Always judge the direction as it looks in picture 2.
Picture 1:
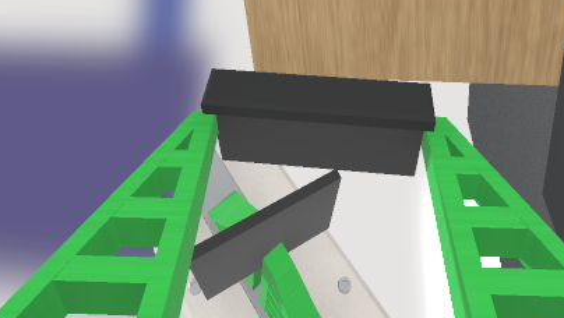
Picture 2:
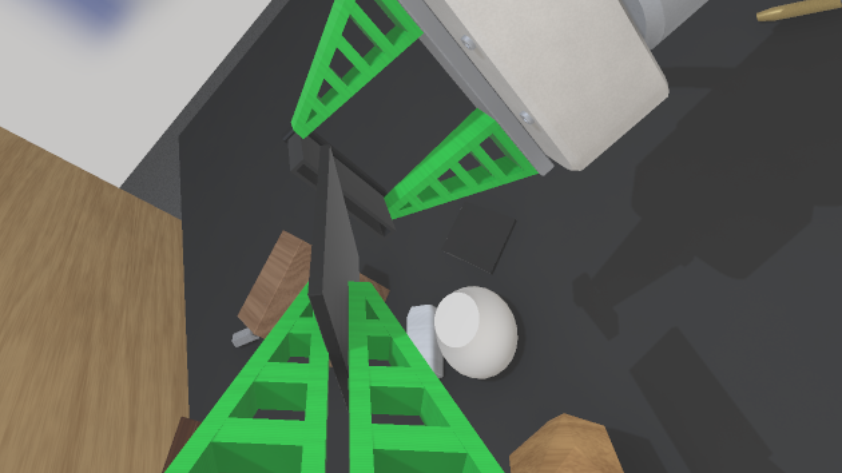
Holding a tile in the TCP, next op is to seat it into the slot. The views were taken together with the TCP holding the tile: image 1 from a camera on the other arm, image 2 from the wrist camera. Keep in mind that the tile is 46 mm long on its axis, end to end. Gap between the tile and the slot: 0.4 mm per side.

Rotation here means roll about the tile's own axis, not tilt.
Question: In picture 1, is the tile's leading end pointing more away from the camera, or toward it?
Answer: Toward
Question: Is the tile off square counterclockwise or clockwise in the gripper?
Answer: Counterclockwise
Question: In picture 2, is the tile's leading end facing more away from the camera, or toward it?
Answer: Away
